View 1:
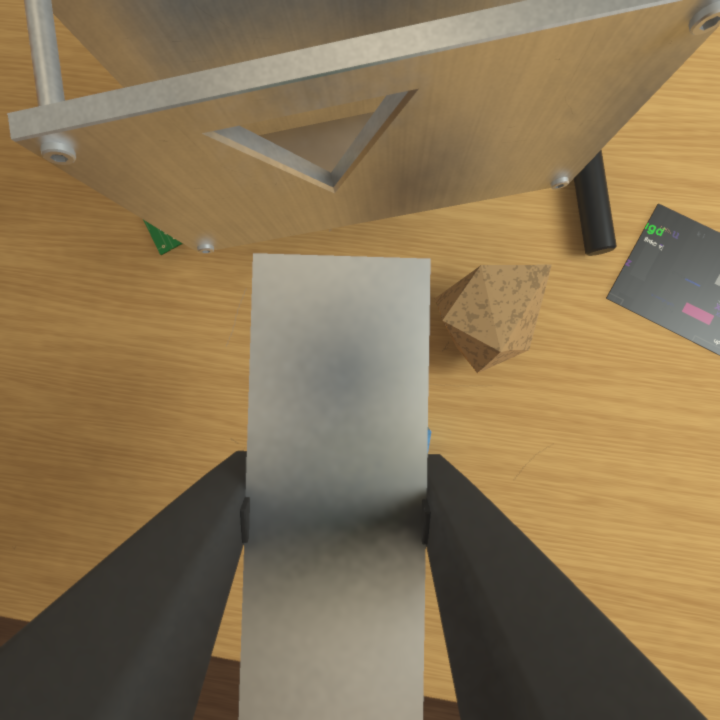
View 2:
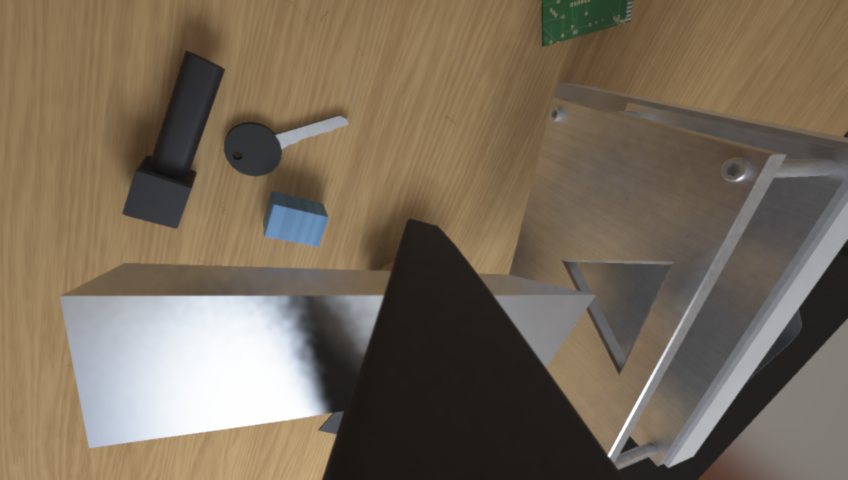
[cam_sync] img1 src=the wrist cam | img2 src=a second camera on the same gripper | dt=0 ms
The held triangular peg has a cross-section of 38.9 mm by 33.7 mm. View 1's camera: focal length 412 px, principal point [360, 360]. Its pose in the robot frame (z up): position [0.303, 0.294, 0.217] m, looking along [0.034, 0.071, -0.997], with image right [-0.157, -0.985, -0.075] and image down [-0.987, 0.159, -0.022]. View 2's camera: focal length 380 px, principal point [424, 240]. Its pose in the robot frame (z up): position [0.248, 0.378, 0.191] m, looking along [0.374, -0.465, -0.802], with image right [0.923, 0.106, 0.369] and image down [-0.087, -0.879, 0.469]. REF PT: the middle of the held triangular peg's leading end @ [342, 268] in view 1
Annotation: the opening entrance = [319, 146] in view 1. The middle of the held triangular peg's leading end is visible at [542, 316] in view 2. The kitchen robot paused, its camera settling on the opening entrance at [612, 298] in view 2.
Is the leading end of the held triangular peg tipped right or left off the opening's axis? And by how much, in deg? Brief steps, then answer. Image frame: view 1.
Leading end at [342, 268]
50 mm back along its center line: [338, 473]
If it were straight, that would be at [374, 471]
The difference has a component of 36.8 px left
At about 4.13 px/mm, that's 36.8 / 4.13 = 8.9 mm
Its back end leans asin(8.9 / 50) = 10° that way, so its leading end points right
So: right, 10 degrees
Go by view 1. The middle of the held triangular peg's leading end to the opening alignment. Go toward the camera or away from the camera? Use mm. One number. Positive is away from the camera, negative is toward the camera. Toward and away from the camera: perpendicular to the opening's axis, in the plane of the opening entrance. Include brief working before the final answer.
View 1: leading end at [342, 268], opening at [319, 146]
View 2: leading end at [542, 316], opening at [612, 298]
Let g be the gap along the axis, d the offset away from view 1's camera, and s the offset to the right in view 1
s ≈ 1.0 mm
In view 1 it looks 27.2 mm out along the axis: 0.87 g + 0.5 d = 27.2
In view 2 it looks 1.4 mm across the axis (down is positive): -0.76 d + 0.65 s = 1.4
Solving: g = 31.8 mm, d = -1.0 mm
So: 1.0
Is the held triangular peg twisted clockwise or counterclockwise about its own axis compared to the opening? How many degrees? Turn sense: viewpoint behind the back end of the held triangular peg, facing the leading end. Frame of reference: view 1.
clockwise, 6 degrees
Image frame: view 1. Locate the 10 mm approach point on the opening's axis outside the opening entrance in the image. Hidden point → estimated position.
[325, 184]
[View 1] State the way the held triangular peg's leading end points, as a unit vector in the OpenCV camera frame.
[0.02, -1.00, 0.03]
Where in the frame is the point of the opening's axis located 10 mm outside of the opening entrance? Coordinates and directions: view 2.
[591, 302]
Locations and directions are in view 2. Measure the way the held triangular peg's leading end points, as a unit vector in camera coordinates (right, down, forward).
[0.89, 0.07, 0.46]
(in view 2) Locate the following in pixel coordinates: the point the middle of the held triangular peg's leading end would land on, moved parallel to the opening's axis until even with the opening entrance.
[613, 302]
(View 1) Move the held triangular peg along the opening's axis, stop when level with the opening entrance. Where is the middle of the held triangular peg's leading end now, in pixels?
[322, 143]
